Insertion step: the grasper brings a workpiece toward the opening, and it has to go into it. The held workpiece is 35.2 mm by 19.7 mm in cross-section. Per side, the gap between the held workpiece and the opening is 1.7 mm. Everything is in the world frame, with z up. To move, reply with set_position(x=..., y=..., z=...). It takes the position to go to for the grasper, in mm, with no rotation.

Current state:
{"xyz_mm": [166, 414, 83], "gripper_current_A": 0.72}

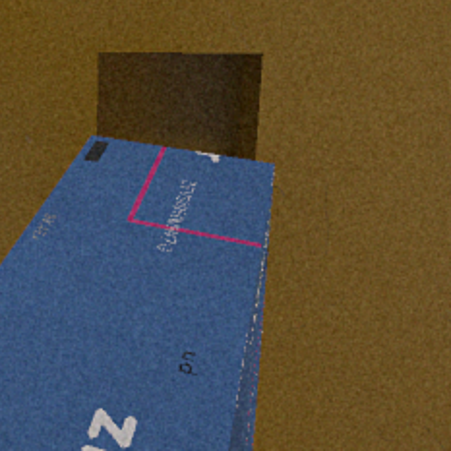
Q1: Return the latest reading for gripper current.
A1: 0.72 A
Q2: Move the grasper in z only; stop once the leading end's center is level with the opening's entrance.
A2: set_position(x=166, y=414, z=59)
